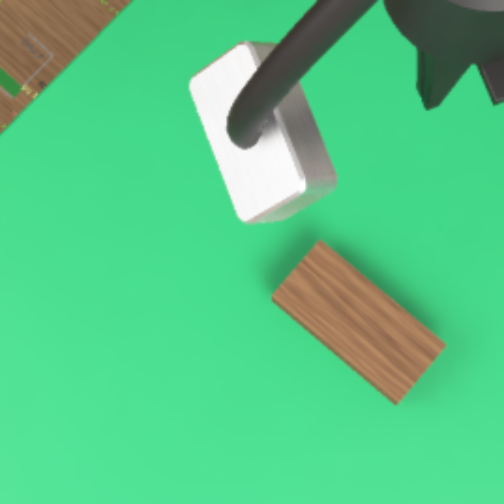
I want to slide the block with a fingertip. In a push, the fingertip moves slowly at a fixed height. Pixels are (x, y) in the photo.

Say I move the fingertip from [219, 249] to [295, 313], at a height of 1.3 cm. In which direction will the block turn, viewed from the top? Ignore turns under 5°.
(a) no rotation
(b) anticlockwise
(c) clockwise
b
